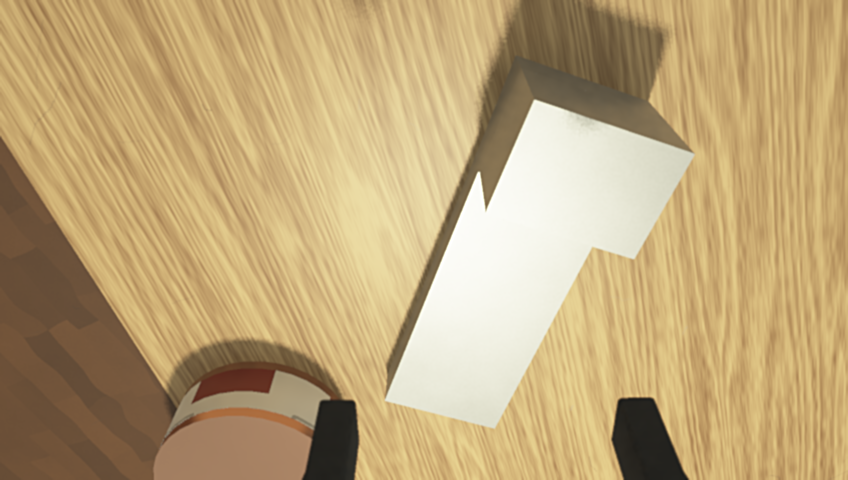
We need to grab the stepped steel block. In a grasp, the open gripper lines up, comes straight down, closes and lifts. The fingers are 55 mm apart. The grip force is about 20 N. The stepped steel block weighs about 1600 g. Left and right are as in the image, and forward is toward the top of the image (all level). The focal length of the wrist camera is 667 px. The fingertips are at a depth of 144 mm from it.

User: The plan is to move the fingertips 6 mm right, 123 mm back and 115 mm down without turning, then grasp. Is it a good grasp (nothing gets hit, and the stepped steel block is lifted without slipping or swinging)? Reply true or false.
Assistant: false

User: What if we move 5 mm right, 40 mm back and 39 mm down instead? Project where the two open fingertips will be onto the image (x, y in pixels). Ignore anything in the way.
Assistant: [395, 422] and [581, 420]

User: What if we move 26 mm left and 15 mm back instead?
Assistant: [249, 466] and [491, 465]
